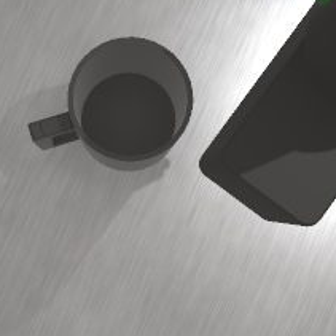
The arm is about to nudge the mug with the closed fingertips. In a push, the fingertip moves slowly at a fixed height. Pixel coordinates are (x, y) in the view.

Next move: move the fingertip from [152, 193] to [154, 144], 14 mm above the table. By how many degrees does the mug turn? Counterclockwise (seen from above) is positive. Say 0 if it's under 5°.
30
